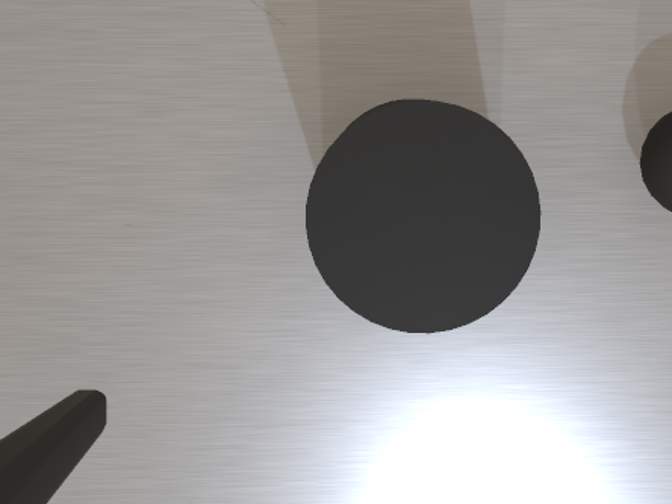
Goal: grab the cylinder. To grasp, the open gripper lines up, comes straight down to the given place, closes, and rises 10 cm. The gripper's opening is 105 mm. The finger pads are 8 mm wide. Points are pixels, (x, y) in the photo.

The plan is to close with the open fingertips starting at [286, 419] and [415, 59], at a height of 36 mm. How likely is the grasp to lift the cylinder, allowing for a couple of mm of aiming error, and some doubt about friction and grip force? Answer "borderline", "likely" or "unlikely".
borderline
